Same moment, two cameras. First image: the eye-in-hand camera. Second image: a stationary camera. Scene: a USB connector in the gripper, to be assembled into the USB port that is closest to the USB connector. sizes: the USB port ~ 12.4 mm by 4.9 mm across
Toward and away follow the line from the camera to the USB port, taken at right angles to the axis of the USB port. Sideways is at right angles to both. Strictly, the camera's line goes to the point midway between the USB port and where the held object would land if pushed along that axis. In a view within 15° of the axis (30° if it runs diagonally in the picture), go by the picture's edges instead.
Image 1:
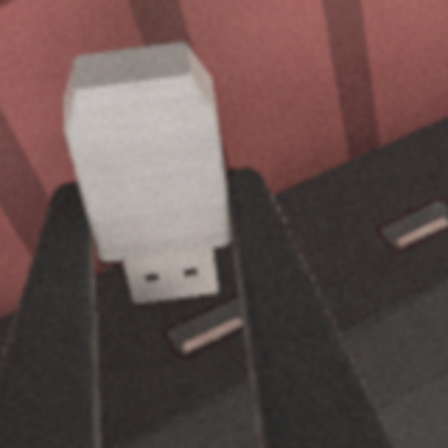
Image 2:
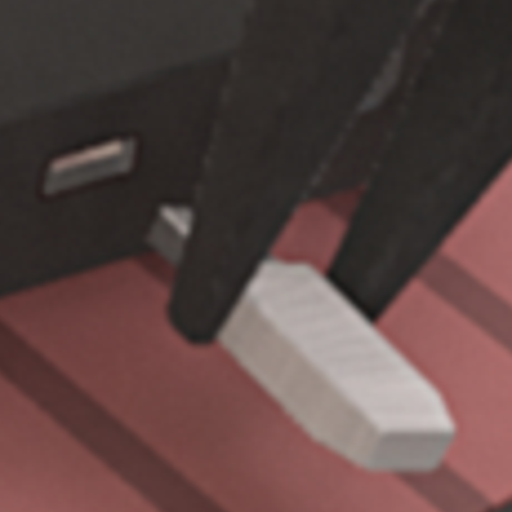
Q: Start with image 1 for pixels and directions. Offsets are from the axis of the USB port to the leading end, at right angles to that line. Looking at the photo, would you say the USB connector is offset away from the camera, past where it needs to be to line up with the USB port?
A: No

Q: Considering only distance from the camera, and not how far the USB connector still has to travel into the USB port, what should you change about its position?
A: Move it farther from the camera

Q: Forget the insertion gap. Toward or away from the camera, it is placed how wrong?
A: Too much toward the camera

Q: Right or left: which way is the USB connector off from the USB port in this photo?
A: It's off to the left.

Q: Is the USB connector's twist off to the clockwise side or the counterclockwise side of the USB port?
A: clockwise

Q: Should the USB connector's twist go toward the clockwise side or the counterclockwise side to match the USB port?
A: counterclockwise

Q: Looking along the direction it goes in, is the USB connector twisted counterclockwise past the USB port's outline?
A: No.

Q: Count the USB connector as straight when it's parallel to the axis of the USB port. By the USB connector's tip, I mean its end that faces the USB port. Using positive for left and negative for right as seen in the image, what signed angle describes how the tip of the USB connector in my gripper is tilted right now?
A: -2.8°

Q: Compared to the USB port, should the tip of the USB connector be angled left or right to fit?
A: Left.
